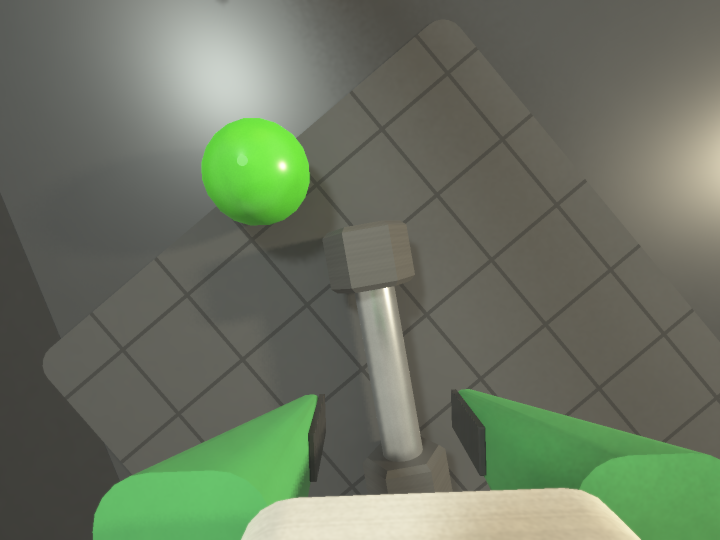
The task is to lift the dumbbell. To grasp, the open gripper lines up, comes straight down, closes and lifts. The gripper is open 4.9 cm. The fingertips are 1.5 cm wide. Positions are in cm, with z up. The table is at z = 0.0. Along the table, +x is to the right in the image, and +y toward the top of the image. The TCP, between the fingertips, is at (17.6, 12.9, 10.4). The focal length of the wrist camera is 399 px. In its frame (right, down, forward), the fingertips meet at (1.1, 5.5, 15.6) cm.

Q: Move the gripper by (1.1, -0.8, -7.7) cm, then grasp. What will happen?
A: It slips out of the fingers as they lift.

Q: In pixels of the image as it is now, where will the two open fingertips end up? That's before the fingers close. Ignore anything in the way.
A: (354, 375) and (438, 372)

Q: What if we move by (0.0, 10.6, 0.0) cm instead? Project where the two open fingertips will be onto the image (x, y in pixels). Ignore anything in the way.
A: (325, 138) and (452, 134)

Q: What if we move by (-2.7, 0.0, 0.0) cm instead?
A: (257, 412) and (383, 408)

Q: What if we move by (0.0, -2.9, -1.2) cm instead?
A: (328, 470) and (444, 466)

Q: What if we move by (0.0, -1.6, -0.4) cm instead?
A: (326, 447) and (448, 443)
